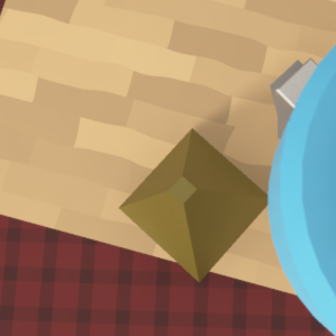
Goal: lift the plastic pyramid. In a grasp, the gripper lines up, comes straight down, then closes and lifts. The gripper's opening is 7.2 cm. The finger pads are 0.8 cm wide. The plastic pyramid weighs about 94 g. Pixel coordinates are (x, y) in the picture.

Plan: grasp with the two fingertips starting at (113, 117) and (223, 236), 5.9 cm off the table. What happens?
It's held firmly, and lifts cleanly.
